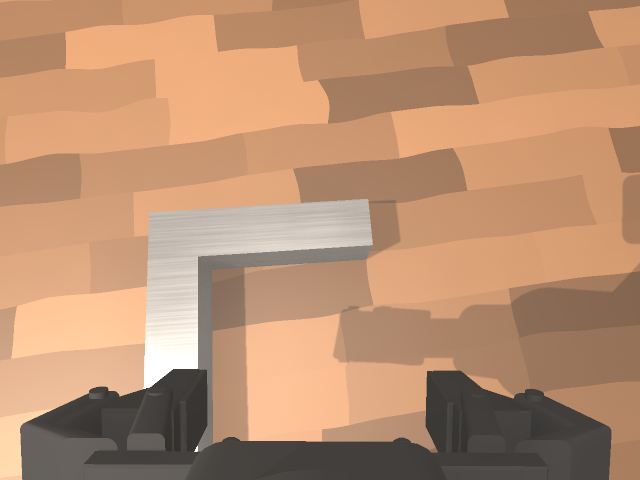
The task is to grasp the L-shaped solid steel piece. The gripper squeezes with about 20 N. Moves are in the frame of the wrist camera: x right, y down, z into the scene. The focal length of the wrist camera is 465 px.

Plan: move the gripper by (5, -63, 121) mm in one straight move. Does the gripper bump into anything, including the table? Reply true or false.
true
